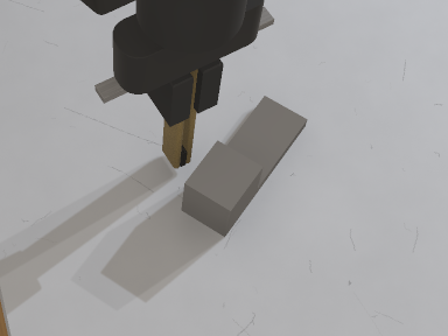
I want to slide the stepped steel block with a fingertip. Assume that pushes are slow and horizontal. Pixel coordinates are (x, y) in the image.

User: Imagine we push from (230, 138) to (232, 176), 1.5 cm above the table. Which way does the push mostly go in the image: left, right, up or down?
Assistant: down

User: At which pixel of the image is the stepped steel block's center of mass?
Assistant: (232, 175)

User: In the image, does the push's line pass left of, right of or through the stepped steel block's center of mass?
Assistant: Through it

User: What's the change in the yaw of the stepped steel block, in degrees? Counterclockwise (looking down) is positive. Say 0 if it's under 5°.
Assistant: 0
